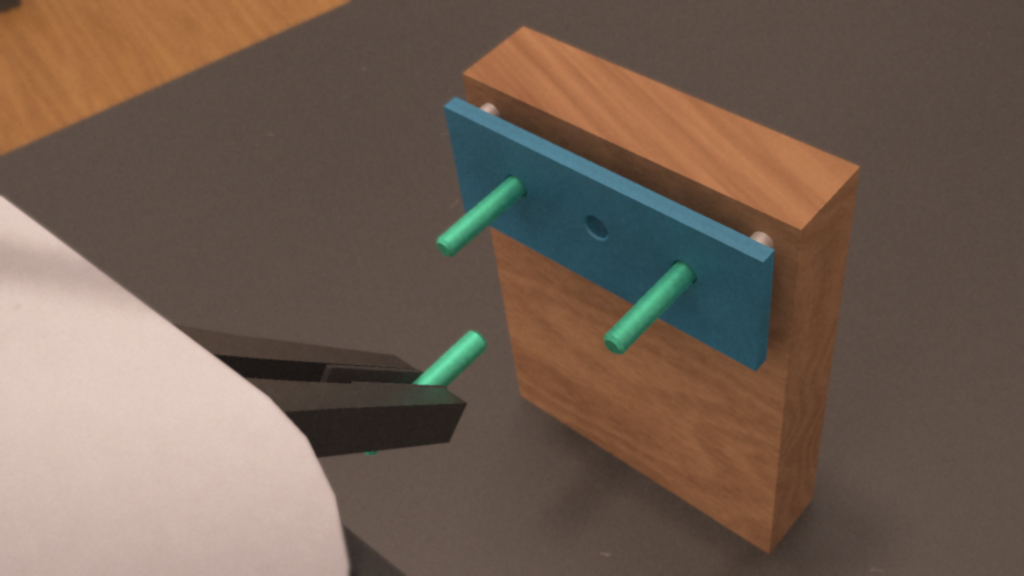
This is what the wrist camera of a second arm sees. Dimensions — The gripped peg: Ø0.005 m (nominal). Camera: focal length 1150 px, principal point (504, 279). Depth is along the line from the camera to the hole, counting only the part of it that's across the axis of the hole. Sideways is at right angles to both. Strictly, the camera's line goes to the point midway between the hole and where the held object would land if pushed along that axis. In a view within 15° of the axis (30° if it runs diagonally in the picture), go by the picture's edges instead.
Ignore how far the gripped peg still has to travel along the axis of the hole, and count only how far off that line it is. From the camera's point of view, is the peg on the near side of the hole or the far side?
The far side.

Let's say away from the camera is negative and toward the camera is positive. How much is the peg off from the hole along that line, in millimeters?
-2 mm
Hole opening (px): (595, 227)
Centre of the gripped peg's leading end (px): (479, 338)
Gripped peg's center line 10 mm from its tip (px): (445, 370)
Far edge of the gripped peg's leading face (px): (477, 340)
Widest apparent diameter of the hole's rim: 28 px
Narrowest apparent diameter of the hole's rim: 15 px
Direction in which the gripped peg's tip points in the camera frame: [0.67, -0.61, 0.42]
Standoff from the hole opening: 36 mm
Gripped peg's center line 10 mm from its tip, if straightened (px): (445, 370)
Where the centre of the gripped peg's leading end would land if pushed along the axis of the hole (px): (592, 233)
